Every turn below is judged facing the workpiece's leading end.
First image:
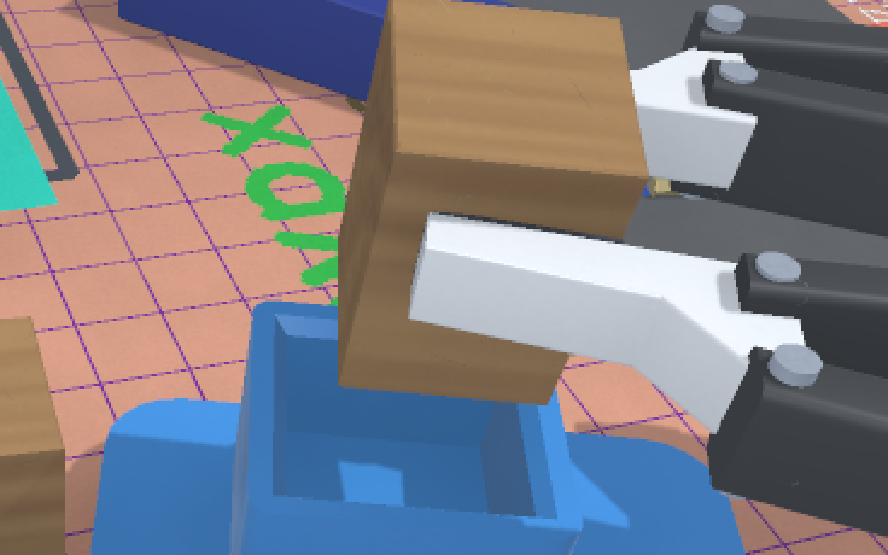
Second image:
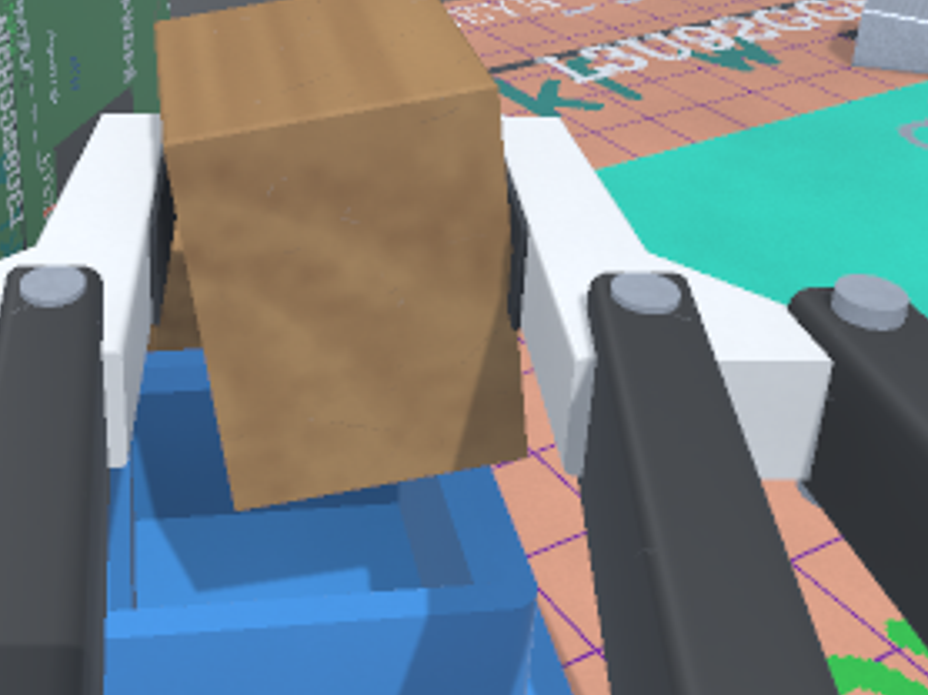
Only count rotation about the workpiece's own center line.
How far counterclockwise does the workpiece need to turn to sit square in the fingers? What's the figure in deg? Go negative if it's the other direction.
7
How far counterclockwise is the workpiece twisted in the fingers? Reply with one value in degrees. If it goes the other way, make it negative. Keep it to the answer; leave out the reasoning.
-7
